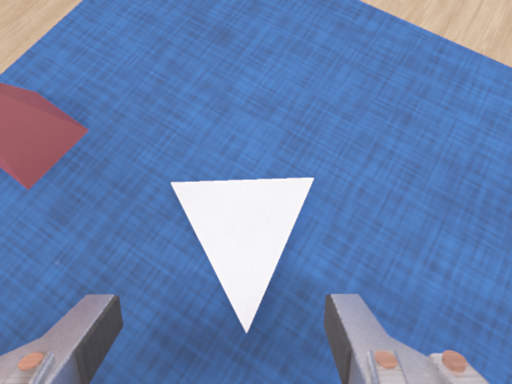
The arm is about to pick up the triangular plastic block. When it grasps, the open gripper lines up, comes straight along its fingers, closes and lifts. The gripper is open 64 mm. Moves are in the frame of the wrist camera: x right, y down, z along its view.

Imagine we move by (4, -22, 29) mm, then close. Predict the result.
It slips out of the fingers as they lift.
